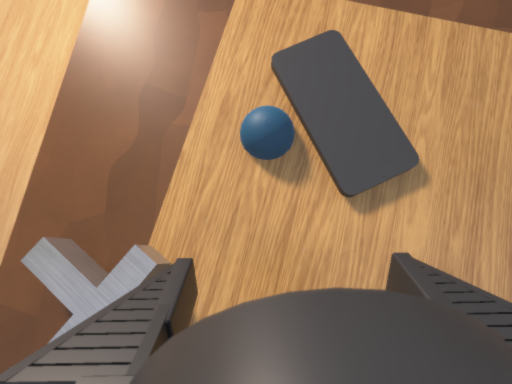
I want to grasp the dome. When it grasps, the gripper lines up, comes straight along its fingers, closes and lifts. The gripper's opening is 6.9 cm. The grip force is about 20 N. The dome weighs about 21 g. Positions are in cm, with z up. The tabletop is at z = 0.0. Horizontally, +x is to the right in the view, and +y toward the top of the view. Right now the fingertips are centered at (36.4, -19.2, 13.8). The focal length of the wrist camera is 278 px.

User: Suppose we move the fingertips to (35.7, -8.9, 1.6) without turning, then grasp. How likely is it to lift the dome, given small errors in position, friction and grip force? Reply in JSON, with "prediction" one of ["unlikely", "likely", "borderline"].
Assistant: {"prediction": "unlikely"}

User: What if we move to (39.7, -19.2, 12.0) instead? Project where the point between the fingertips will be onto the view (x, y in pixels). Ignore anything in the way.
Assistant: (366, 271)
